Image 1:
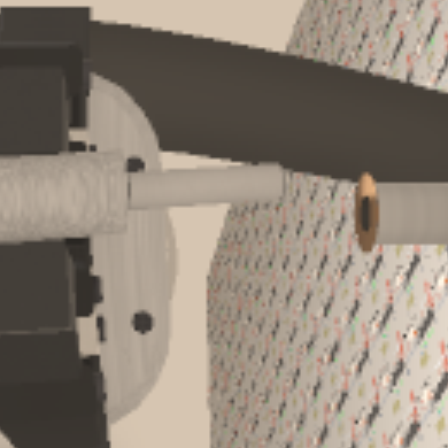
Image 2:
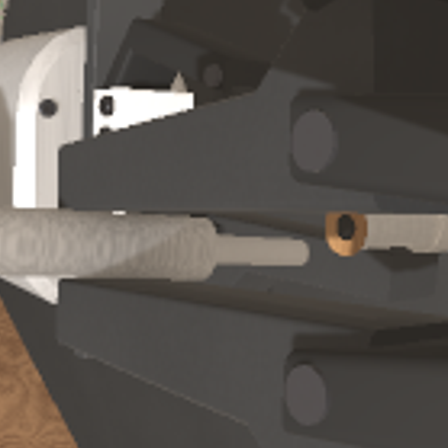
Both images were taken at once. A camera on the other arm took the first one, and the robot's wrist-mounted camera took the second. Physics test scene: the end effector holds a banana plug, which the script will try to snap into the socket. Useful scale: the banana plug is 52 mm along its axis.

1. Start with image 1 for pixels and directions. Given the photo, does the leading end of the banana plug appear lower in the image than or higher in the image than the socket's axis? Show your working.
Tip at [282, 181], socket at [365, 213]
Gap along the axis ≈ 9.7 mm
Pushed straight in, it lands at [365, 182]
Its miss has a component of 31.2 px up in the image
Scale that way ≈ 8.78 px/mm
Offset = 31.2 / 8.78 = 3.6 mm
=> higher
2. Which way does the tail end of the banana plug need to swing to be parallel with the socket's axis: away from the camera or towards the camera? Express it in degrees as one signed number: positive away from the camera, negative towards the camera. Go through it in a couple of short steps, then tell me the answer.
If it were straight, the banana plug would be seen about 78° from end-on
It's seen about 72° from end-on
Its tail end leans 78 - 72 = 6° towards the camera, so its tip points away from the camera
=> 6
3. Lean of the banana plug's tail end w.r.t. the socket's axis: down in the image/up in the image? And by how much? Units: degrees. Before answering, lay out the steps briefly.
Tip at [282, 181]
30 mm back along its center line: [11, 199]
If it were straight, that would be at [12, 178]
The difference has a component of 21.3 px down in the image
At about 9.86 px/mm, that's 21.3 / 9.86 = 2.2 mm
Its tail end leans asin(2.2 / 30) = 4° that way, so its tip points up in the image
=> down, 4 degrees
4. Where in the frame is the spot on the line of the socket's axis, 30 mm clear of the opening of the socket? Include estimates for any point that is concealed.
[99, 213]
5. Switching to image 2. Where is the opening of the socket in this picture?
[345, 227]
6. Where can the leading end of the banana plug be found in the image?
[303, 253]
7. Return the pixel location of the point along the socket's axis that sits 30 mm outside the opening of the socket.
[193, 234]
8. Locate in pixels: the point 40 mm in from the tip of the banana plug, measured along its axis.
[50, 242]
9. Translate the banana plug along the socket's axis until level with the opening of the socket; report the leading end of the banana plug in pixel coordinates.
[346, 250]
